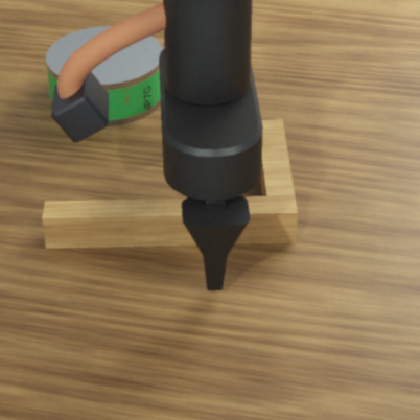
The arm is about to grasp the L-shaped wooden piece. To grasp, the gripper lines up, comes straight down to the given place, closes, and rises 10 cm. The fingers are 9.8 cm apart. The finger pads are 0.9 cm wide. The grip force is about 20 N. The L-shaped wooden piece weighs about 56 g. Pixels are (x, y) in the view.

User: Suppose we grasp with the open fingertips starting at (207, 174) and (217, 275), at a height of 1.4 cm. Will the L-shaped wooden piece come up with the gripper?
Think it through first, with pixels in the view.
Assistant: Way in: clear.
The fingers overlap it by 0.9 cm from their tips.
Width at the pads: 1.6 cm
Once gripped, the pads press on it head-on.
Weight: about 56 g
Center of mass: (209, 202), 1.8 cm horizontally from the middle of where it's gripped
The pads can hold that.
Answer: Yes
